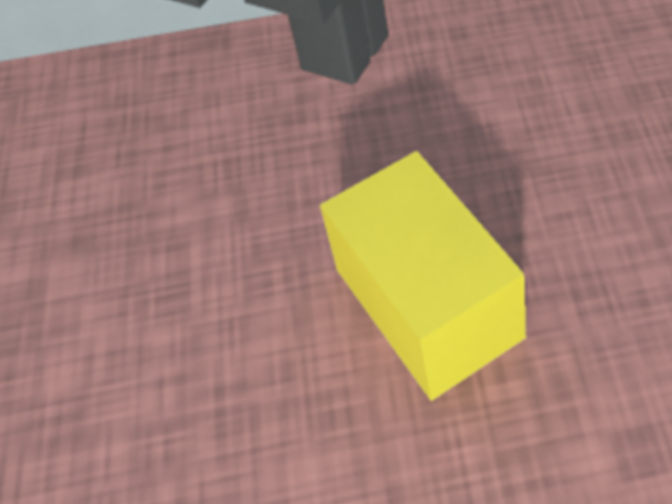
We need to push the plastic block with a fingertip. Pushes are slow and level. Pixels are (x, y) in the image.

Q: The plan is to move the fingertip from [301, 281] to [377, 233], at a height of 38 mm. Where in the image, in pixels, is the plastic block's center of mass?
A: [423, 272]

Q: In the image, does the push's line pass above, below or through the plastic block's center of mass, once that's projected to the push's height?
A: Above it

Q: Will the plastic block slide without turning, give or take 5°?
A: No
